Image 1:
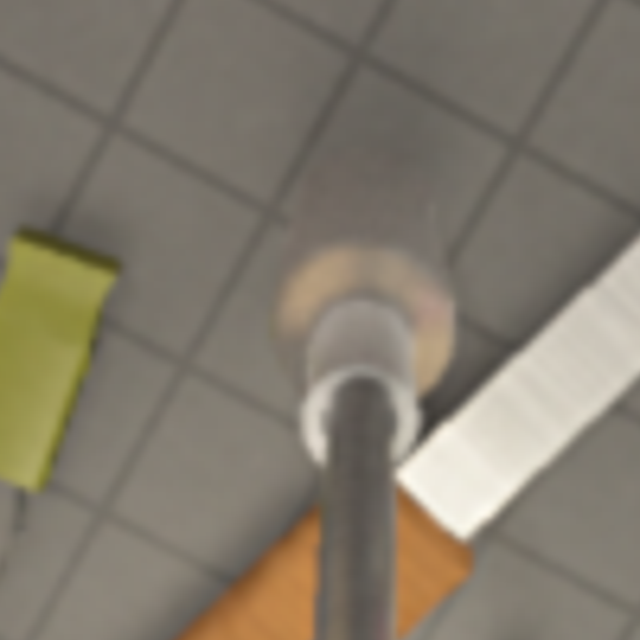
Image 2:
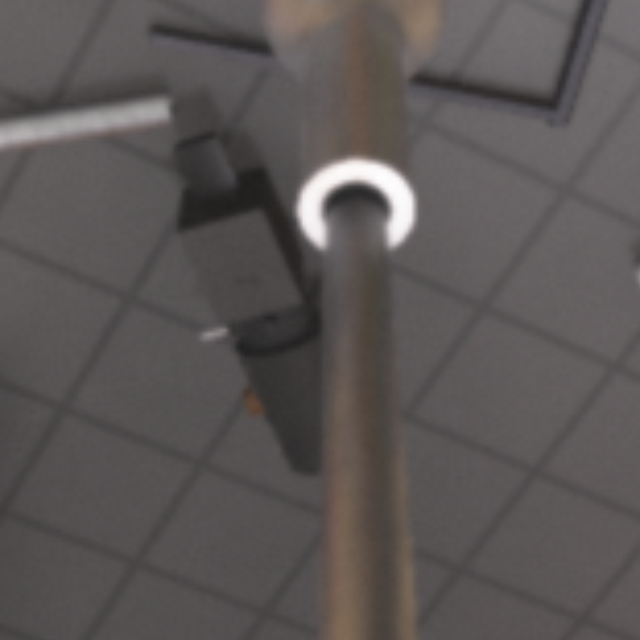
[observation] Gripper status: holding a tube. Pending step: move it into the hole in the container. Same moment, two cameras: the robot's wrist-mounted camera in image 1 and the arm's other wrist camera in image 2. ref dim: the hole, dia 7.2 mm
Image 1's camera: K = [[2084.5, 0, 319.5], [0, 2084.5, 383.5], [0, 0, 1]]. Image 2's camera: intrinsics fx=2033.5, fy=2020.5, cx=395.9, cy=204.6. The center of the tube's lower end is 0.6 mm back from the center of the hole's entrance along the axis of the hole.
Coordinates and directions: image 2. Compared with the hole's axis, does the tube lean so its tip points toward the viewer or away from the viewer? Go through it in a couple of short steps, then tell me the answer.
If it were straight, the tube would be seen about 33° from end-on
It's seen about 23° from end-on
Its tail end leans 33 - 23 = 10° toward the viewer, so its tip points away from the viewer
Final answer: away

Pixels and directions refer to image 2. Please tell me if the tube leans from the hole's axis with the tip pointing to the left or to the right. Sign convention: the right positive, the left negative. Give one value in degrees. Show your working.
Tip at (356, 229)
50 mm back along its center line: (364, 495)
If it were straight, that would be at (360, 583)
The difference has a component of 4.5 px to the right
At about 13.26 px/mm, that's 4.5 / 13.26 = 0.3 mm
Its tail end leans asin(0.3 / 50) = 0° that way
Final answer: 0

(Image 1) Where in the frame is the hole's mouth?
(360, 422)

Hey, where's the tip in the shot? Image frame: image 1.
(361, 406)

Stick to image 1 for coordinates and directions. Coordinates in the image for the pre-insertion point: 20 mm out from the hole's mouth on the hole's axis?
(359, 481)

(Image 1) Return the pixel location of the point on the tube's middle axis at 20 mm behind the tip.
(358, 499)

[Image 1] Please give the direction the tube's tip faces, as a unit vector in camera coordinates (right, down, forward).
[0.03, -0.39, 0.92]

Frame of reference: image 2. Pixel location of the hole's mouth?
(356, 210)

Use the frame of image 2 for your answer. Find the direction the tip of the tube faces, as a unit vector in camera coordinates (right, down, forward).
[-0.03, -0.39, 0.92]

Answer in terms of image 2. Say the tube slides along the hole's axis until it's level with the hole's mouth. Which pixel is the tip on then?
(356, 225)

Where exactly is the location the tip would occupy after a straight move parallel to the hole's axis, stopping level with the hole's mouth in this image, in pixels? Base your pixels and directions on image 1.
(361, 404)
